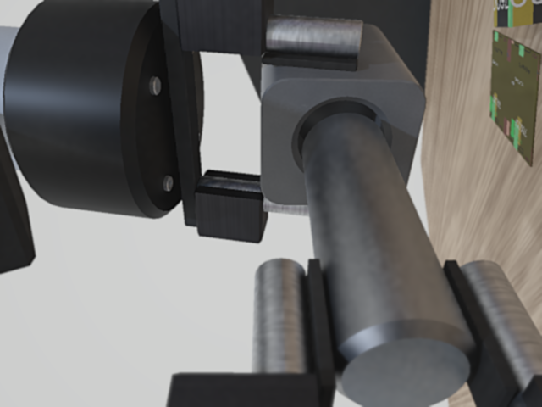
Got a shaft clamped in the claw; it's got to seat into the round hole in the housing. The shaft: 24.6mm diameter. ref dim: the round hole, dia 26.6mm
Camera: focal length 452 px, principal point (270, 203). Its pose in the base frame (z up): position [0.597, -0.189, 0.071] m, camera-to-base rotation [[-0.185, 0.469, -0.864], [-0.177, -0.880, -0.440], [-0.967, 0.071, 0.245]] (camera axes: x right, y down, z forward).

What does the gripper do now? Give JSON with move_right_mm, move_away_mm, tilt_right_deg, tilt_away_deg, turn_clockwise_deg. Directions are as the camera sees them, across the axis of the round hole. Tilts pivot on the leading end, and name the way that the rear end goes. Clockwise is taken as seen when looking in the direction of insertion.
{"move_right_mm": 0.0, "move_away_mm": 0.0, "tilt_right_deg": 0, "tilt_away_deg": 0, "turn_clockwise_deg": 0}
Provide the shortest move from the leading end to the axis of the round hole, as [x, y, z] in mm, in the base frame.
[0.0, 0.0, 0.0]
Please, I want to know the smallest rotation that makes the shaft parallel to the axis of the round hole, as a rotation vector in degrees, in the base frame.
[0, 0, 0]
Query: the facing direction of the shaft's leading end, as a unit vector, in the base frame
[-0.97, 0.16, 0.16]
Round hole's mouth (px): (341, 144)
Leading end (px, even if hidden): (342, 147)
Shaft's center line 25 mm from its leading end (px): (355, 196)
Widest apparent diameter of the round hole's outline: 89 px
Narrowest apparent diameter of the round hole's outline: 76 px
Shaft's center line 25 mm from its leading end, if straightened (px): (355, 196)
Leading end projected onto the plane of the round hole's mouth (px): (341, 144)
